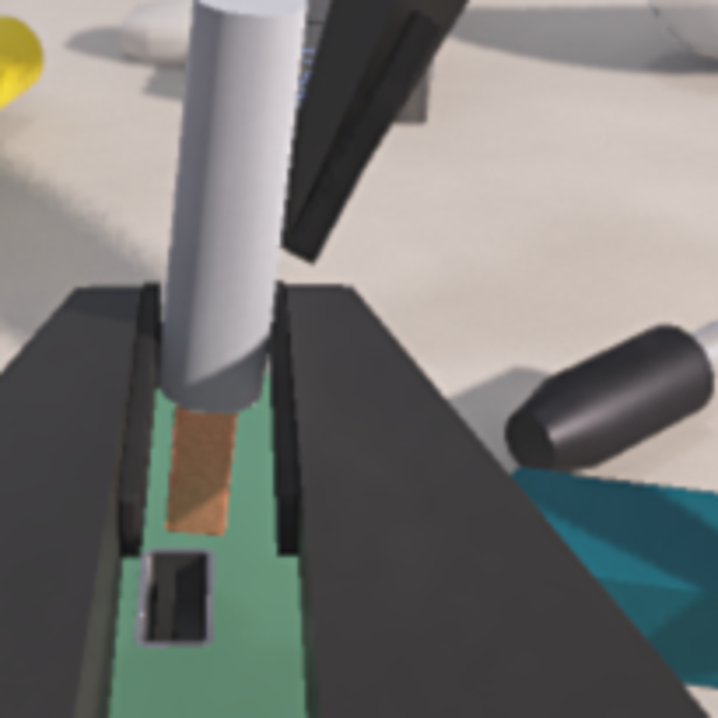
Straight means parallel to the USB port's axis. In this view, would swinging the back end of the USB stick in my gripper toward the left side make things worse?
No

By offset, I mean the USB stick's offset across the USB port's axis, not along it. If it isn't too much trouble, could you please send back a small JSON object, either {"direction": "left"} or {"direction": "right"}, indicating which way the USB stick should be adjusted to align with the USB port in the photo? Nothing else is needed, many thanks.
{"direction": "left"}

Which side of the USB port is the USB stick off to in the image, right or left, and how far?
Right, 1.8 mm

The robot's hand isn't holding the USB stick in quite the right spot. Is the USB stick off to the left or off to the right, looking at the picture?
It's off to the right.

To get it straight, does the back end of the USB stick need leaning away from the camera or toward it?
Away from the camera

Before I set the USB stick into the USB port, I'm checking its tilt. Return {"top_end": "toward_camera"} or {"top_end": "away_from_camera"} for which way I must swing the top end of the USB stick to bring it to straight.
{"top_end": "away_from_camera"}

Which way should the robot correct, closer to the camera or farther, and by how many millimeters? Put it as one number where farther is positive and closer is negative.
+1.5 mm

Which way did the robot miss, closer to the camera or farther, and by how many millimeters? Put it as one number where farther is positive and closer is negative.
-1.5 mm

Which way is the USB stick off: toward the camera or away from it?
Toward the camera, 1.5 mm.
